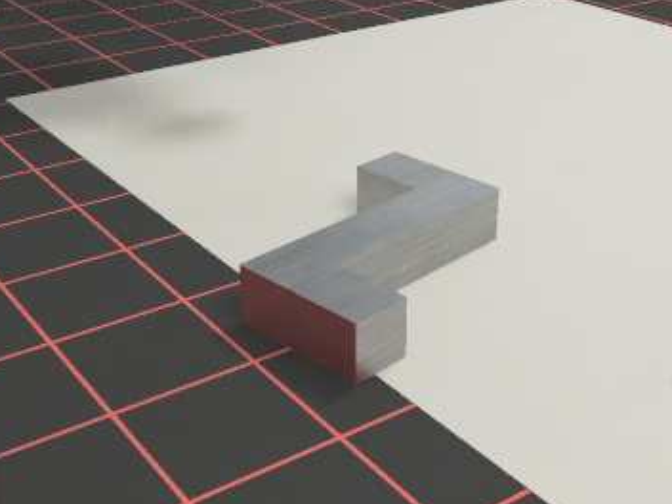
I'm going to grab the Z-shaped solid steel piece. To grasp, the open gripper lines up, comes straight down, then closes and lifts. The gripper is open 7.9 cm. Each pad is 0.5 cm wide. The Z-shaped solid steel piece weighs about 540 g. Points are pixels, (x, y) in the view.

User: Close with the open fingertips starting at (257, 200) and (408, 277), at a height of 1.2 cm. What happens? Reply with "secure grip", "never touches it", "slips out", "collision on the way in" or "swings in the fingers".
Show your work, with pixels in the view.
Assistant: Way in: clear.
The fingers overlap it by 0.8 cm from their tips.
Width at the pads: 2.0 cm
Once gripped, the pads press on it head-on.
Weight: about 540 g
Center of mass: (378, 250), 0.8 cm horizontally from the middle of where it's gripped
The pads can hold that.
Answer: secure grip
